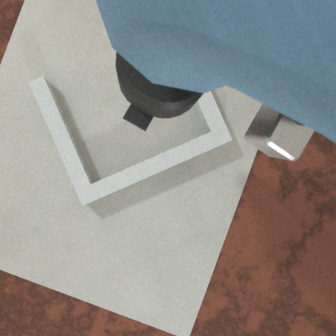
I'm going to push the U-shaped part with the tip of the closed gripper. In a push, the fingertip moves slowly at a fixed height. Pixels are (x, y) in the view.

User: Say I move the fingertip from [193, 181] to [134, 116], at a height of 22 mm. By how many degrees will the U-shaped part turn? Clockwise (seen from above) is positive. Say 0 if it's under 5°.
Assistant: -13
